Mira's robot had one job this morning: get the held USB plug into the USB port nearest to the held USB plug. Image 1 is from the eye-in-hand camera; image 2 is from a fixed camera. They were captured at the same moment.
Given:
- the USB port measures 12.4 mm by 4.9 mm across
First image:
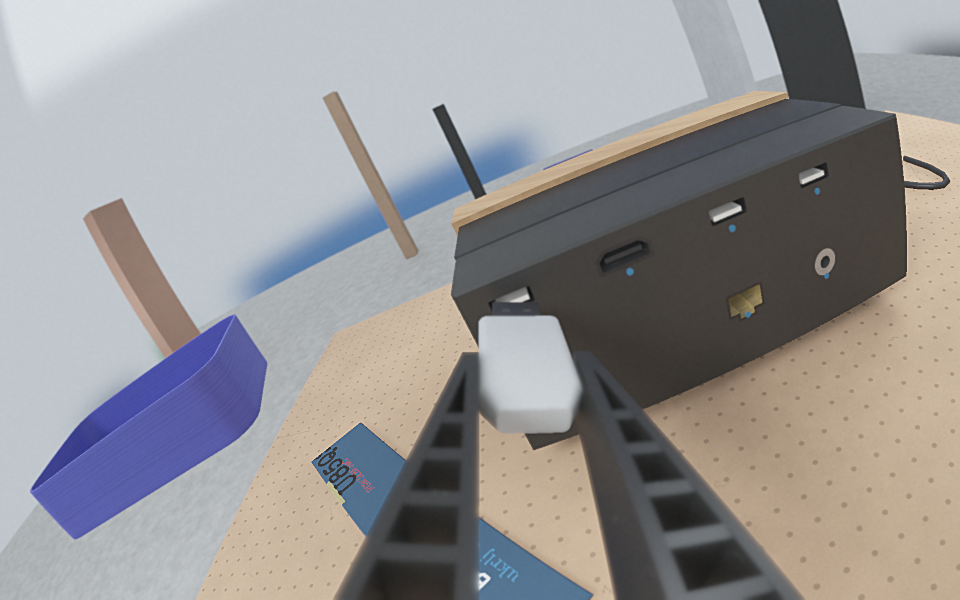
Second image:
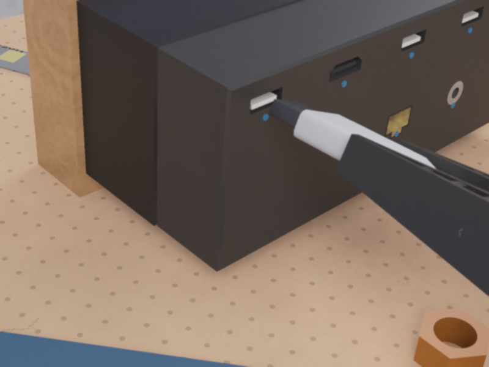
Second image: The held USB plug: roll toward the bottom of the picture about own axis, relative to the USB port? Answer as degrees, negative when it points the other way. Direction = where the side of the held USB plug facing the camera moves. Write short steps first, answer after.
Across its tip, its midline runs from (281, 115) to (286, 100)
Matched to the USB port, that would run from (283, 115) to (284, 100)
So it's rolled about 24° toward the top of the picture
Final answer: -24
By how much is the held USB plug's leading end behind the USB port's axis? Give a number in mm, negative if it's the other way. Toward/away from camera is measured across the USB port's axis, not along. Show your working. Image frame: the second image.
The second image: tip at (283, 108), USB port at (266, 100)
The first image: tip at (514, 309), USB port at (511, 301)
Let g be the gap along the axis, d the offset away from the second image's camera, and s the offset downward in the second image
s ≈ -0.6 mm
In the second image it looks 5.2 mm out along the axis: 0.8 g + 0.6 d = 5.2
In the first image it looks 0.5 mm across the axis (right is positive): 0.93 d - 0.38 s = 0.5
Solving: g = 6.3 mm, d = 0.3 mm
Final answer: 0.3
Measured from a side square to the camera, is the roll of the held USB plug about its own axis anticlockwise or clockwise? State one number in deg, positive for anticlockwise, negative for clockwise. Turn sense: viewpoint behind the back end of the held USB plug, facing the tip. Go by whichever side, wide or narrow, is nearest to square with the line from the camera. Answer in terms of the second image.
11
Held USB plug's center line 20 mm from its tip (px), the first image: (521, 345)
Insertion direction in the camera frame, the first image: [0.00, -0.41, 0.91]
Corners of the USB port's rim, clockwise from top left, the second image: (250, 99), (282, 86), (281, 101), (249, 115)
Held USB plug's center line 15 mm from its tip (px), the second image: (324, 129)
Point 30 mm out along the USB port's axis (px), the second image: (346, 146)
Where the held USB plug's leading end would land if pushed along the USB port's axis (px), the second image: (268, 99)
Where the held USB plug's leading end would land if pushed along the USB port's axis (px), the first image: (513, 299)
